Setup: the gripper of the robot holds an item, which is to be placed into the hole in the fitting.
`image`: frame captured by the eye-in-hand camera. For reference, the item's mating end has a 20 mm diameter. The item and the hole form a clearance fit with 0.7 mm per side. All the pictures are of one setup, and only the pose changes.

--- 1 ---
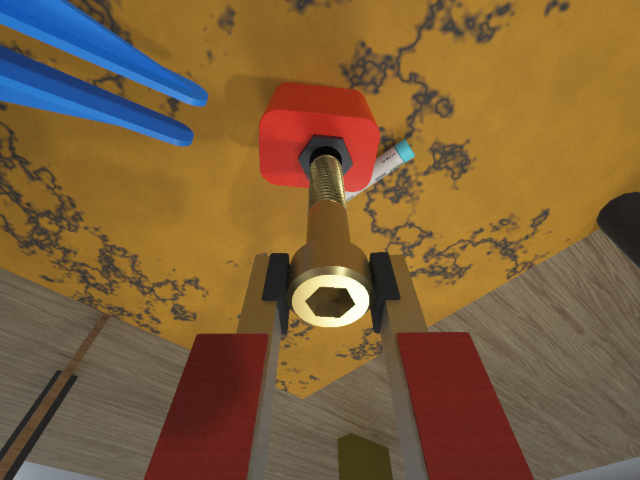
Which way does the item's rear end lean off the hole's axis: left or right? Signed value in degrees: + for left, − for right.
0
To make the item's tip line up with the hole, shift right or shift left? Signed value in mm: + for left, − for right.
0
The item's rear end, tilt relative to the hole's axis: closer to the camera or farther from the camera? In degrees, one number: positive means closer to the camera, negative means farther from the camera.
0

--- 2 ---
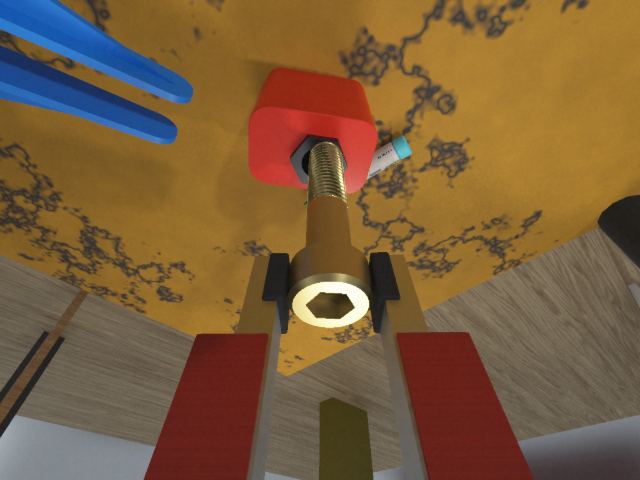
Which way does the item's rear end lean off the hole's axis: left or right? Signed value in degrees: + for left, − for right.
0
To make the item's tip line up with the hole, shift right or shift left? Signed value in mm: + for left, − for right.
4
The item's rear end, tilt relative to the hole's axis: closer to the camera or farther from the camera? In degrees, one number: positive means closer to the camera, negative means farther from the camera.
0

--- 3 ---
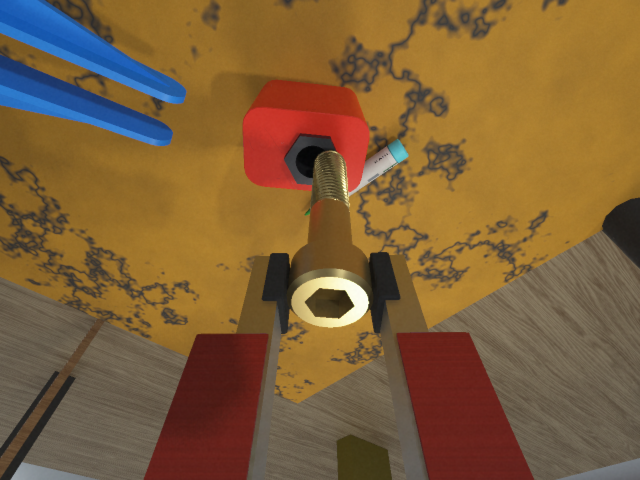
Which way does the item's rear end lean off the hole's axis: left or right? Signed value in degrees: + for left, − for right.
1
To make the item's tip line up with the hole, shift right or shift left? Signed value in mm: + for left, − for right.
11
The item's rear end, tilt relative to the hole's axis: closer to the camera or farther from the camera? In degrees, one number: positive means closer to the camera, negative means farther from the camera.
-2

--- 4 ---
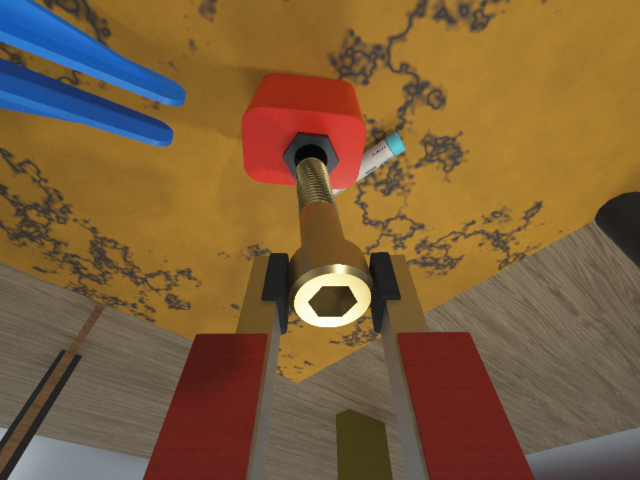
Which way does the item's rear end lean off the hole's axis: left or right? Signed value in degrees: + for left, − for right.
-5
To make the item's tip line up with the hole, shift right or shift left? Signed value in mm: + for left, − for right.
1
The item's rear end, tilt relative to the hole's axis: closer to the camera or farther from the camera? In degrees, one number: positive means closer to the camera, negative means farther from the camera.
5
